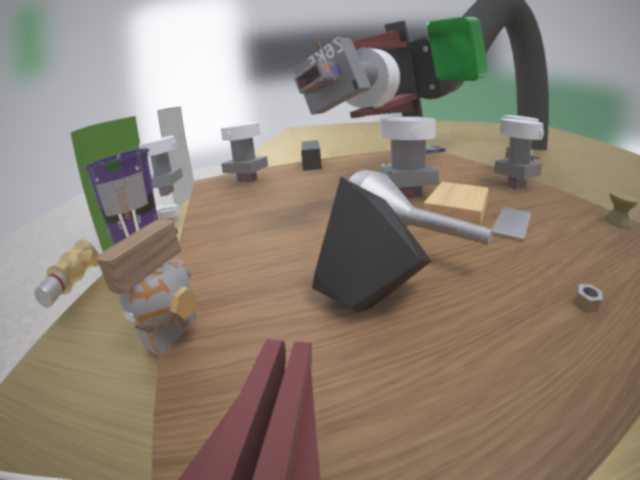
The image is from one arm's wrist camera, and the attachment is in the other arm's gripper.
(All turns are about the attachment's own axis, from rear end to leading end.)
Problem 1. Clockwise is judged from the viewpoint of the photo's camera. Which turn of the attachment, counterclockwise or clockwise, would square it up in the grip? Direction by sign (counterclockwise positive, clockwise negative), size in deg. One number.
-17

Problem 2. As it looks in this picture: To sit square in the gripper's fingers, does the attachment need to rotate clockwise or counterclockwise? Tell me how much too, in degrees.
Clockwise, 17°

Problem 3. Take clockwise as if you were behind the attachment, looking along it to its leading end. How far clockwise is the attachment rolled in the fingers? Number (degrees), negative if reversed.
+17

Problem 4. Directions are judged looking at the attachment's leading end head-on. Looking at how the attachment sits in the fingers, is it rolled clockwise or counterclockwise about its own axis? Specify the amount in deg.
Counterclockwise, 17°
